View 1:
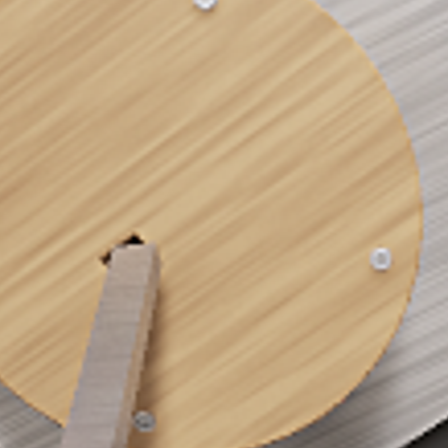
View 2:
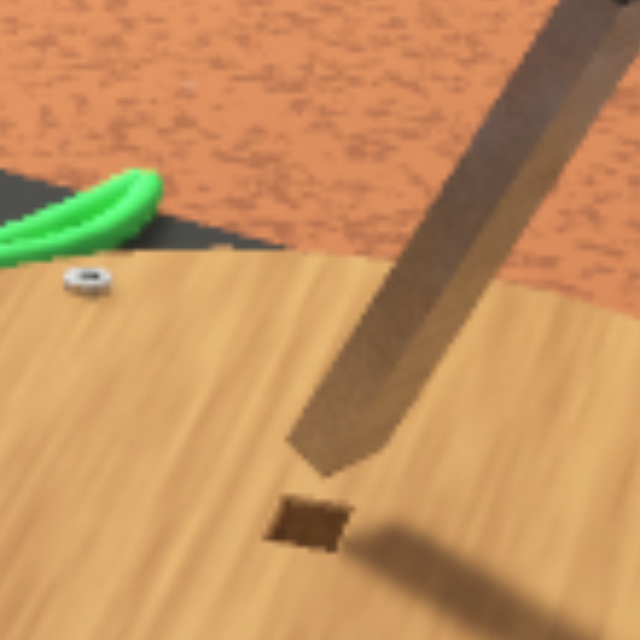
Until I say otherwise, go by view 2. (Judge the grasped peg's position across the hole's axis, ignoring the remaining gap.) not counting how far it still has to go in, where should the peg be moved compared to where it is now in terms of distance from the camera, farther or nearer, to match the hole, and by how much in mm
nearer, 3.5 mm
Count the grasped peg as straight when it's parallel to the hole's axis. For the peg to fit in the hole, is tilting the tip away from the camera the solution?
No
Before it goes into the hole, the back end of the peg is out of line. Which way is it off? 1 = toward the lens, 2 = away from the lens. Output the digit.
1
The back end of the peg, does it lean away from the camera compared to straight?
No
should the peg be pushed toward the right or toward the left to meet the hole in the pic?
toward the left
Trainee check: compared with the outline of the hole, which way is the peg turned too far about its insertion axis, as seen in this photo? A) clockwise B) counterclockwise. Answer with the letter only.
A
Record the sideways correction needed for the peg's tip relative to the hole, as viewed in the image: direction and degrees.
Right, 20°
